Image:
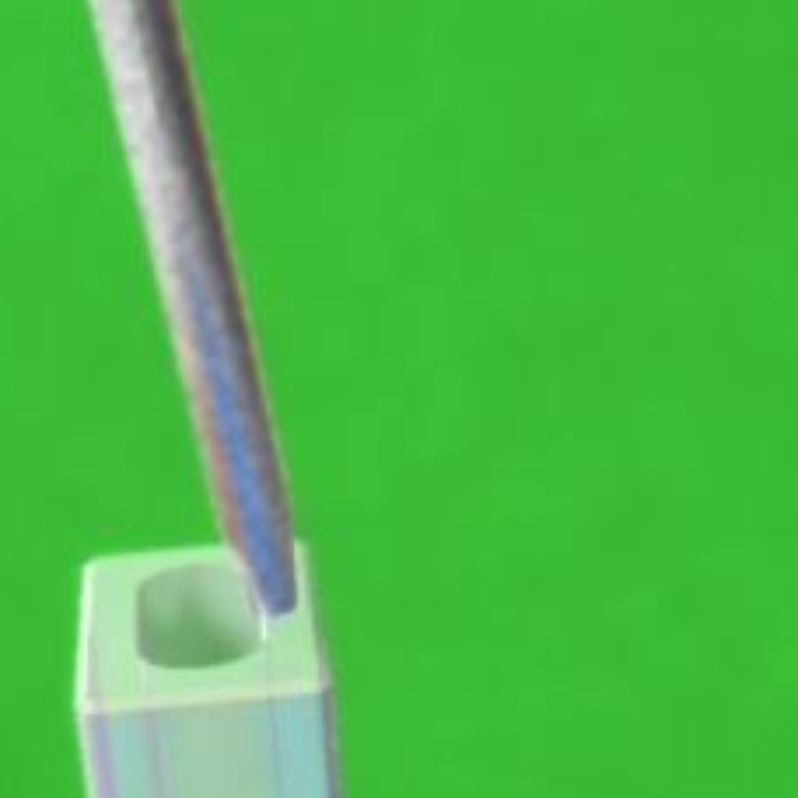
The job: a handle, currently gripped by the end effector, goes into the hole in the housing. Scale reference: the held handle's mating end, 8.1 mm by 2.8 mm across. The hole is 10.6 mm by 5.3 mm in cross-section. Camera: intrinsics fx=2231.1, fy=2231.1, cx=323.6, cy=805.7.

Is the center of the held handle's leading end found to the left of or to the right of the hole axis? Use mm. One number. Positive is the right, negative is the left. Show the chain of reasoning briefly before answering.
Leading end at (275, 595), hole at (198, 613)
Gap along the axis ≈ 2.1 mm
Pushed straight in, it lands at (279, 645)
Its miss has a component of 77.1 px to the right
Scale that way ≈ 24.76 px/mm
Offset = 77.1 / 24.76 = 3.1 mm
Answer: 3.1
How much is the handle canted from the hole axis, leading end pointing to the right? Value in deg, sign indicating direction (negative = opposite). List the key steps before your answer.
Leading end at (275, 595)
20 mm back along its center line: (151, 74)
If it were straight, that would be at (226, 69)
The difference has a component of 74.7 px to the left
At about 28.42 px/mm, that's 74.7 / 28.42 = 2.6 mm
Its tail end leans asin(2.6 / 20) = 7° that way, so its leading end points to the right
Answer: 7
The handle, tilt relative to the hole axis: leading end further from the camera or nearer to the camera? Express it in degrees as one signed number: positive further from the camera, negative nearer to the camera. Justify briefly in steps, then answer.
If it were straight, the handle would be seen about 66° from end-on
It's seen about 71° from end-on
Its tail end leans 71 - 66 = 5° further from the camera, so its leading end points nearer to the camera
Answer: -5
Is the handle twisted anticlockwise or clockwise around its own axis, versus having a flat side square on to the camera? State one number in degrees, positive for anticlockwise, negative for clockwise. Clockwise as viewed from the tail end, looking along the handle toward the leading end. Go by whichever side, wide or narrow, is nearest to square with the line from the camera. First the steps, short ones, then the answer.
Across its leading end, its midline runs from (253, 600) to (296, 591)
Square to the camera, that would run from (253, 600) to (296, 590)
So it's rolled about 2° clockwise
Answer: -2
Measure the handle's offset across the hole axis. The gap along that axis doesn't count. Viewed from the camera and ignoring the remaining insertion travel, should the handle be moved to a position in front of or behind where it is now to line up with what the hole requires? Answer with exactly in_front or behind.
behind
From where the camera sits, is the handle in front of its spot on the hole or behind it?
in front
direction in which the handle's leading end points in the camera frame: [0.21, 0.89, 0.41]
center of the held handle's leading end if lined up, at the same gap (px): (193, 565)
